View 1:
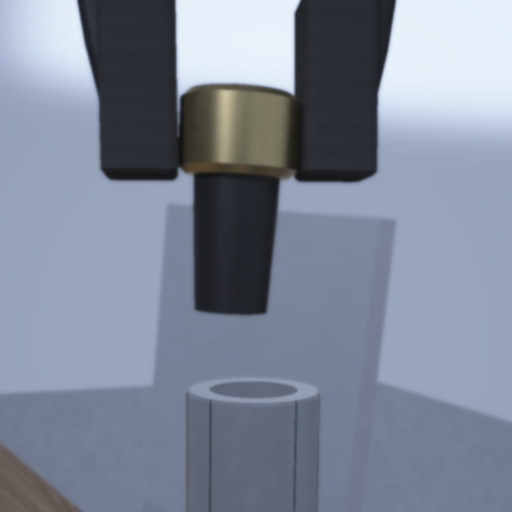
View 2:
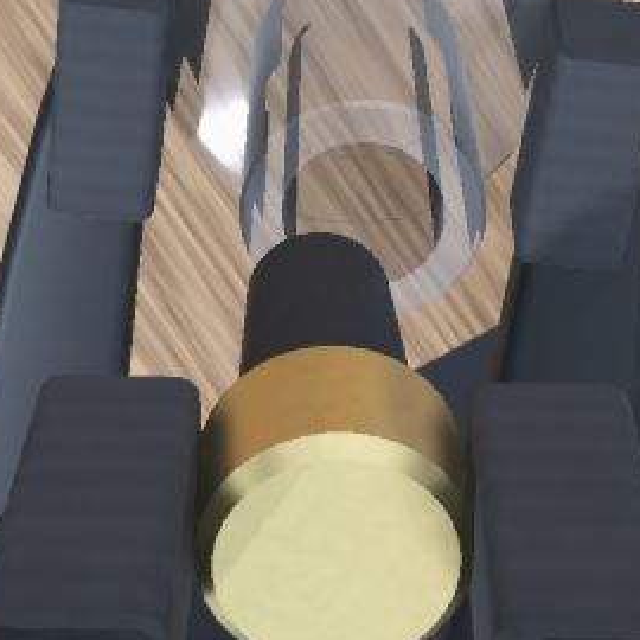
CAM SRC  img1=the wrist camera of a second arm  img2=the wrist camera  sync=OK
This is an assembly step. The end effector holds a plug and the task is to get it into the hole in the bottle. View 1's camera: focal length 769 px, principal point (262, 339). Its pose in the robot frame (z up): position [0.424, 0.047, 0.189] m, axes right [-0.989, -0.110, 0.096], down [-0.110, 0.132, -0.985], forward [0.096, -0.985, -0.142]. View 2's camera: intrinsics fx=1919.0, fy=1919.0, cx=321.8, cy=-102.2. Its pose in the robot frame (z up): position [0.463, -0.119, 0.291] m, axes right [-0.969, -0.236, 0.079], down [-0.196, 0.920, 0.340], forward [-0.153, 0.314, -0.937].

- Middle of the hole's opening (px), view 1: (253, 389)
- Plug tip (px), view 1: (230, 310)
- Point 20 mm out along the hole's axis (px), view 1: (255, 240)
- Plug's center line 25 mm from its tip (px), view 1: (239, 116)
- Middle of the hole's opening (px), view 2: (363, 215)
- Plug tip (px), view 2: (318, 295)
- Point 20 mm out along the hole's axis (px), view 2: (369, 366)
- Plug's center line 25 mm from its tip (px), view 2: (334, 531)
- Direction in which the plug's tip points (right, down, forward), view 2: [-0.04, -0.33, 0.94]
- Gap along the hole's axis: 10.7 mm
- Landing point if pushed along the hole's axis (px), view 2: (318, 219)
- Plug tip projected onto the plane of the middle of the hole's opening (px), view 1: (229, 390)

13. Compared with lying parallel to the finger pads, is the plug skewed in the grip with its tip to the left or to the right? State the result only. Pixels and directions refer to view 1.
Left

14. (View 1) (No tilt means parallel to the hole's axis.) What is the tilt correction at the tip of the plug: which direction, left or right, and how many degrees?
Right, 2.2°

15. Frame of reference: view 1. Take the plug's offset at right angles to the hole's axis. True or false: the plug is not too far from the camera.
True
